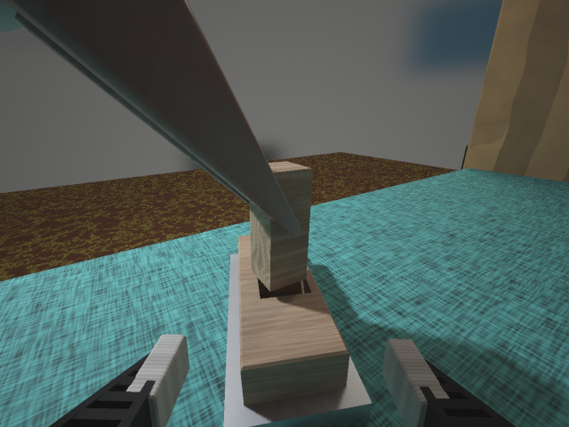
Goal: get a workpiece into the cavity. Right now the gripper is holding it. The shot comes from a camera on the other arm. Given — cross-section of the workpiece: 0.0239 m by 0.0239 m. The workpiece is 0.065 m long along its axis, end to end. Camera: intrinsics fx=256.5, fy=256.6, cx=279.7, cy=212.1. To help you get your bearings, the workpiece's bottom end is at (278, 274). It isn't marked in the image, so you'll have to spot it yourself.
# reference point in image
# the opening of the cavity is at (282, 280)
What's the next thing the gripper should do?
Turn the workpiece 22 degrees clockwise, as seen from its tail end. Move the workpiece 2.3 mm right. Then push it straight in.

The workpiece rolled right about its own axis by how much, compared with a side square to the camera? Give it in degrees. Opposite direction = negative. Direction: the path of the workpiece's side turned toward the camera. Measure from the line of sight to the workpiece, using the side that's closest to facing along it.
31

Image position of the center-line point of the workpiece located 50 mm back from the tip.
(279, 193)

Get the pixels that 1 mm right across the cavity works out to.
1.7

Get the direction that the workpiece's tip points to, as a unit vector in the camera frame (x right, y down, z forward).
[-0.02, 0.94, 0.35]

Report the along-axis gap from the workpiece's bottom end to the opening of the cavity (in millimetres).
4.3 mm

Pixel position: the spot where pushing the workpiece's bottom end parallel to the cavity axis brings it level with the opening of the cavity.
(278, 280)
